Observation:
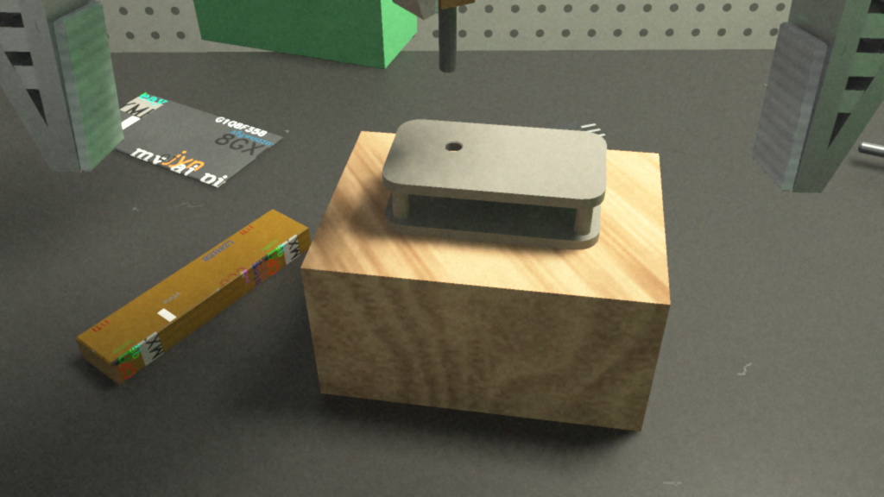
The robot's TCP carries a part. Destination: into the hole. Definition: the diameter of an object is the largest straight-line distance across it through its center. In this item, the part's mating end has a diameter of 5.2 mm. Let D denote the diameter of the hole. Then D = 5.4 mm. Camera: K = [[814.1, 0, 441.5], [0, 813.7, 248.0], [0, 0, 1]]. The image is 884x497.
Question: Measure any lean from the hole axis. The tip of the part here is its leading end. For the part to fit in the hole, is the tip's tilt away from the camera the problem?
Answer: Yes
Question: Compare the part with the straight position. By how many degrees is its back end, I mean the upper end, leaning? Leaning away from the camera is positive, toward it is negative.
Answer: -8.0°
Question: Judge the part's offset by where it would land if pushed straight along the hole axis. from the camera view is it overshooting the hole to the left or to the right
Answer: to the left
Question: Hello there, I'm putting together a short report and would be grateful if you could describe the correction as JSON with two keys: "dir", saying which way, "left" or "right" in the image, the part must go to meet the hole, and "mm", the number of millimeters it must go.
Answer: {"dir": "right", "mm": 1.6}
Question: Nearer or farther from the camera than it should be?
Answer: nearer
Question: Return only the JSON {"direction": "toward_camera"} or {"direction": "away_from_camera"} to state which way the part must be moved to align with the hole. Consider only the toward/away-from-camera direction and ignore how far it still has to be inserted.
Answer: {"direction": "away_from_camera"}
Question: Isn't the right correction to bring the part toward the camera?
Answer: No
